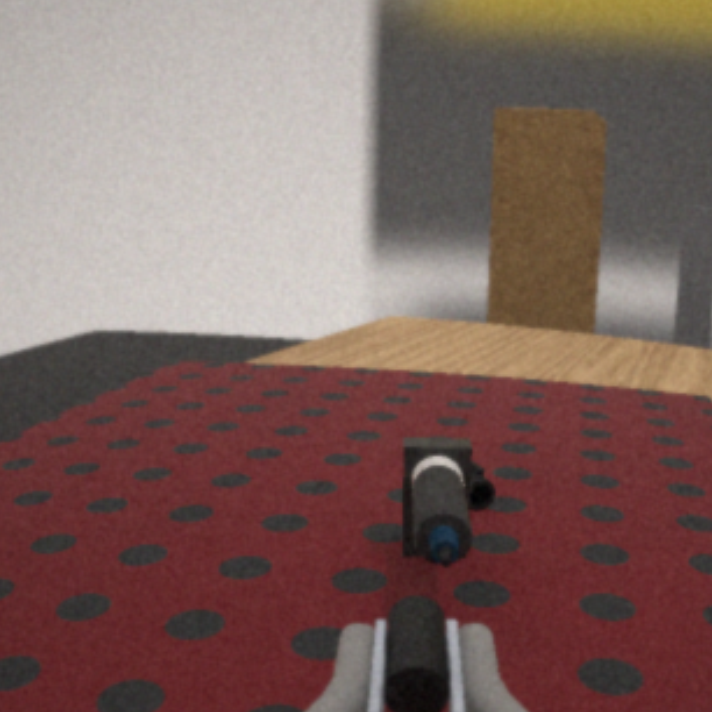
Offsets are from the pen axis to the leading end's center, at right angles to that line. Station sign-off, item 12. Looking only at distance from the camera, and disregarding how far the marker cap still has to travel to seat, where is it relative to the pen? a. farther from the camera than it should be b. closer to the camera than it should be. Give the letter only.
a

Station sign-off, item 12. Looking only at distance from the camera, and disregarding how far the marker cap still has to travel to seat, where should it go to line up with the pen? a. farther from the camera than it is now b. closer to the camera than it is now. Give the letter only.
b

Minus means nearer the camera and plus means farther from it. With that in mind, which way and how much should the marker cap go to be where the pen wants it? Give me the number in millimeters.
-3.8 mm

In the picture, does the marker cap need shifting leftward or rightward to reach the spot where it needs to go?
It needs shifting rightward.

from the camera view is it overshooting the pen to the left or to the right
to the left
